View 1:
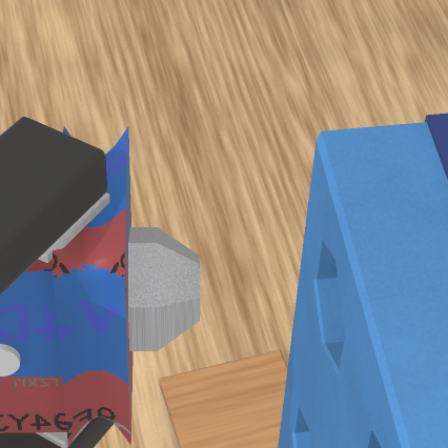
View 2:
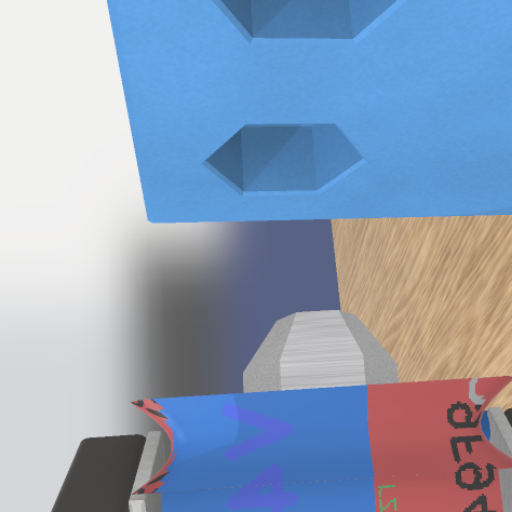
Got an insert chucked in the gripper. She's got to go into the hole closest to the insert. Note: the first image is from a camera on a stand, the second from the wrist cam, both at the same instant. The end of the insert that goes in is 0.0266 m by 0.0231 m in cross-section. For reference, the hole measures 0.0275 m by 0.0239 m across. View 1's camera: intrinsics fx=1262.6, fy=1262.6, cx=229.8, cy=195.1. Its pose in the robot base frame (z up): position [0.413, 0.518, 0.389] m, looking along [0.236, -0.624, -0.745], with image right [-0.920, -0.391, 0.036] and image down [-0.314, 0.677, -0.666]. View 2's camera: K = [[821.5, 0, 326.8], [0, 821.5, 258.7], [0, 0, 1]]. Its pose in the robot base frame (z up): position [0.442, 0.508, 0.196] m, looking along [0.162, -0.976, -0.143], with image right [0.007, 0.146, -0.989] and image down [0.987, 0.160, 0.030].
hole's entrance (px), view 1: (328, 304)
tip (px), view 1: (199, 287)
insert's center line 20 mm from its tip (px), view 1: (103, 288)
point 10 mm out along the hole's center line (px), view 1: (280, 309)
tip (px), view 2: (316, 318)
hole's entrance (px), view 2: (285, 162)
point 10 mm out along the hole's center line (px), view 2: (289, 214)
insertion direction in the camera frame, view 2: [-0.08, -0.92, 0.38]
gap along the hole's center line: 24.9 mm
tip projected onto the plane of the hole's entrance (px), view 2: (306, 191)
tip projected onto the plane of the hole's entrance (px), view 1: (315, 276)
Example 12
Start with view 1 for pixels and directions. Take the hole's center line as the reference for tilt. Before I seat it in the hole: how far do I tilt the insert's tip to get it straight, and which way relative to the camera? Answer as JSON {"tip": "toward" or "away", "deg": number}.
{"tip": "away", "deg": 4}
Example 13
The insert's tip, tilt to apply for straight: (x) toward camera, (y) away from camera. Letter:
y
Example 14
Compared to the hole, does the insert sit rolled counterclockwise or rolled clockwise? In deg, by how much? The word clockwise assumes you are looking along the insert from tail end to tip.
6° counterclockwise
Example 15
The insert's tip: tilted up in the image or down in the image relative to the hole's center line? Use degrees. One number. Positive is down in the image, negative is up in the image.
5
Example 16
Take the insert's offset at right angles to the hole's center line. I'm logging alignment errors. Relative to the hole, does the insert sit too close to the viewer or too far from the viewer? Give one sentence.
It sits too far from the viewer.
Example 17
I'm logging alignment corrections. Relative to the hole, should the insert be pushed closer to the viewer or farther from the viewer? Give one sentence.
It should be pushed closer to the viewer.
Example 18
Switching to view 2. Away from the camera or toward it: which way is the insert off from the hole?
away
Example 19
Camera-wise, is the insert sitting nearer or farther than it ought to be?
farther
